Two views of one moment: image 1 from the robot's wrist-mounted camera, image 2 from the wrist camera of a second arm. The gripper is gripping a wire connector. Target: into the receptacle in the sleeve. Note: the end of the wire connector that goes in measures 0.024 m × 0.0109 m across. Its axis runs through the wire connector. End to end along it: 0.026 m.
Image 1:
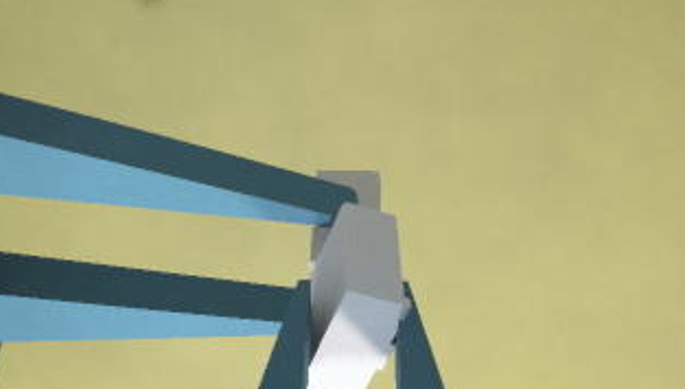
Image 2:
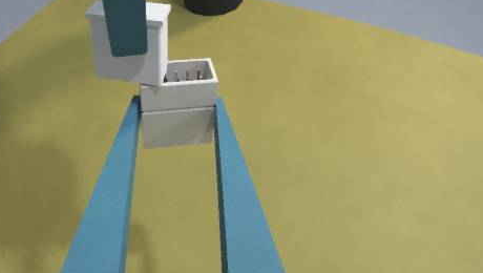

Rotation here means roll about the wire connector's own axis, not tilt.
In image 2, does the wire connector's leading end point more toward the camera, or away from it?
away
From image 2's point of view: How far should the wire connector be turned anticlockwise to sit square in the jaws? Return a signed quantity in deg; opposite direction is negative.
20
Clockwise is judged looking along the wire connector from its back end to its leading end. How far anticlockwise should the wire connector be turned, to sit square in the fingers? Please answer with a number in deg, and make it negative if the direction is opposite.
20
